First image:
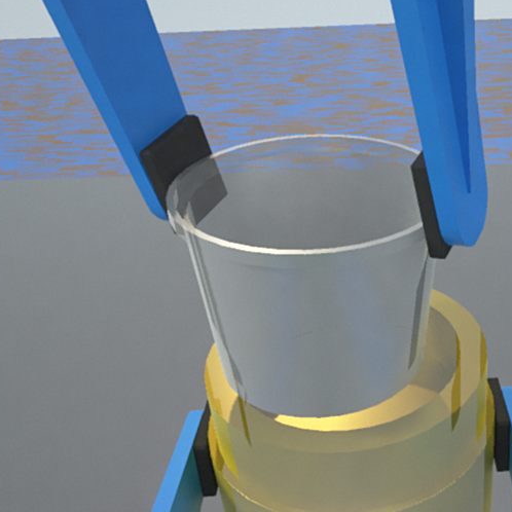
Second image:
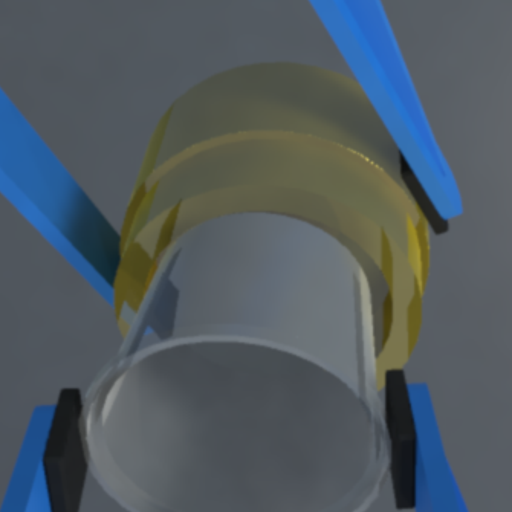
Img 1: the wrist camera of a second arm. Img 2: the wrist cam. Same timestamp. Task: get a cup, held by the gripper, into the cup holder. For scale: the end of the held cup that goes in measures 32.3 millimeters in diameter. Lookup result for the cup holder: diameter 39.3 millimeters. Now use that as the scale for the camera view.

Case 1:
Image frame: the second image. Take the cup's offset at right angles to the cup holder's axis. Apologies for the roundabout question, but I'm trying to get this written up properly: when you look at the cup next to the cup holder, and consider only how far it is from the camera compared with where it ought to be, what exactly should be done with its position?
Move it farther from the camera
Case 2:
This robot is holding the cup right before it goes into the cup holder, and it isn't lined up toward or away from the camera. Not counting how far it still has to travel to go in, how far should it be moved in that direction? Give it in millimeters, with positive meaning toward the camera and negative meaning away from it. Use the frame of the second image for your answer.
-7.3 mm
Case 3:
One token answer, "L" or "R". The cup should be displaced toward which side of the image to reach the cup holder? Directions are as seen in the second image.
R
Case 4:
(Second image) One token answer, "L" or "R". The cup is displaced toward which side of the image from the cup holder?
L
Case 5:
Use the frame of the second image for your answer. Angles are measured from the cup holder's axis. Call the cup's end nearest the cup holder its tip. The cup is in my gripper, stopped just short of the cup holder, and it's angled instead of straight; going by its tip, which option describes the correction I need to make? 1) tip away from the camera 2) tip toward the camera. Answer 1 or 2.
1
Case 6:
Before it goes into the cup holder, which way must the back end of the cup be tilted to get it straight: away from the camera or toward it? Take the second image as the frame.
The back end must be tilted 2° toward the camera.
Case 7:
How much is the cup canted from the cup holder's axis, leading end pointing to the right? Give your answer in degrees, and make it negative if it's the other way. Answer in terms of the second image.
1
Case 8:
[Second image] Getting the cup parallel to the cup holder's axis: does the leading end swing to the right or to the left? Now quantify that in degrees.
1° left
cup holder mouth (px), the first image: [348, 350]
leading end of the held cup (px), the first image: [324, 350]
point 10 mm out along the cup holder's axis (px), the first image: [343, 303]
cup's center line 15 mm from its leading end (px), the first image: [319, 271]
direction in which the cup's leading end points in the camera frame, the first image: [-0.02, 0.87, 0.50]
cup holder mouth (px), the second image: [268, 312]
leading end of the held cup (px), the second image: [263, 298]
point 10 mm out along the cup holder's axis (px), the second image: [263, 355]
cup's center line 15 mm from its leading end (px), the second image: [250, 369]
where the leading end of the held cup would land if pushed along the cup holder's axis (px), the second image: [266, 275]
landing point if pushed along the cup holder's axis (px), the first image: [327, 376]
